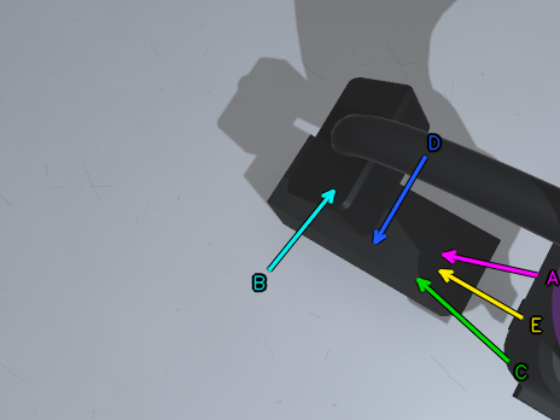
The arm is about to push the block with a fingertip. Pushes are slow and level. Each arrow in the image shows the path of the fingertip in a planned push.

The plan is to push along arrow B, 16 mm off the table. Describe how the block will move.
It slides, and turns clockwise by about 35° (seen from above).
